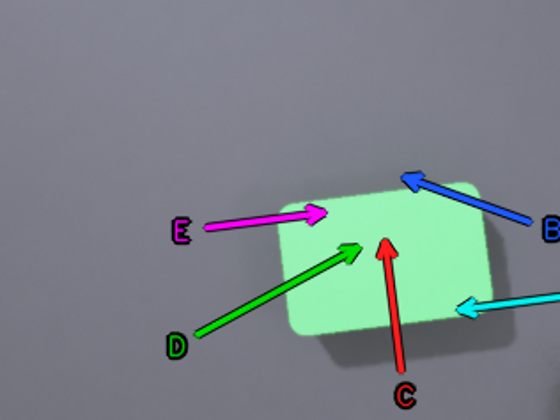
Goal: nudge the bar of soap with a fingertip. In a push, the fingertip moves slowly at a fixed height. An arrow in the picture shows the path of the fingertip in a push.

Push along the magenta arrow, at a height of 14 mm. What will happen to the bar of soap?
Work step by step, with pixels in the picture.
The push goes from [206, 227] to [323, 213].
In the picture, it goes mostly right.
The center of mass is at [386, 257].
The push's line passes above the center of mass.
Pushing right, above the center of mass, turns it clockwise.
Answer: It slides, and turns clockwise by about 10° (seen from above).
